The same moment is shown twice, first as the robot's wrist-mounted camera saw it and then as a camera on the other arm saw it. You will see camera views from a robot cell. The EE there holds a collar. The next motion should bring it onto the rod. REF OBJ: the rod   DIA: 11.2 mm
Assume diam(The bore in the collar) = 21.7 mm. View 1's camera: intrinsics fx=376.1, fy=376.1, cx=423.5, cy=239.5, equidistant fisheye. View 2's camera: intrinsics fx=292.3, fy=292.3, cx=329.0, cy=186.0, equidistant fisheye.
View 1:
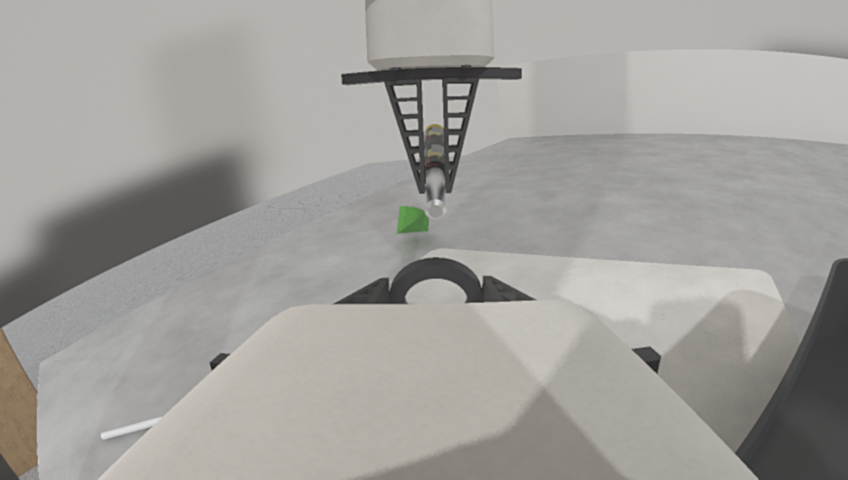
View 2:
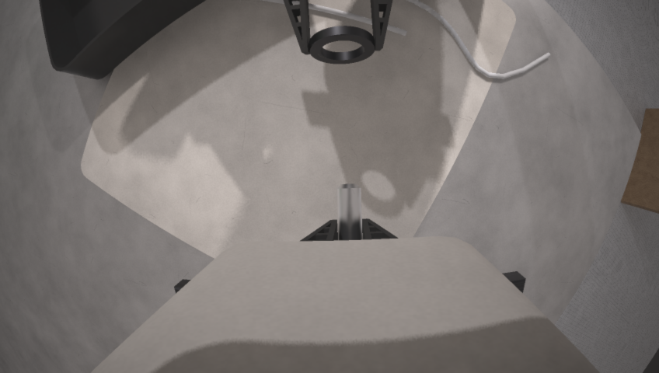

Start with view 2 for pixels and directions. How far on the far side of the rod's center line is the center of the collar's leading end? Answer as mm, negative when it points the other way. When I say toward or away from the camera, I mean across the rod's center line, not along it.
0
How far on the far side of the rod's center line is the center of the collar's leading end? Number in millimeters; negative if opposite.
0
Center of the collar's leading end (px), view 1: [436, 295]
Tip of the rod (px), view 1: [435, 211]
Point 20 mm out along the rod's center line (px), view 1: [435, 231]
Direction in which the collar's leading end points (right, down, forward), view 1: [0.02, -0.51, 0.86]
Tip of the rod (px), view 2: [348, 184]
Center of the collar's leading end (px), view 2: [342, 51]
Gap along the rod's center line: 66 mm
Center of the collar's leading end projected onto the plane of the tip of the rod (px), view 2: [348, 184]
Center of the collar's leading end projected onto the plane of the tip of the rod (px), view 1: [435, 211]
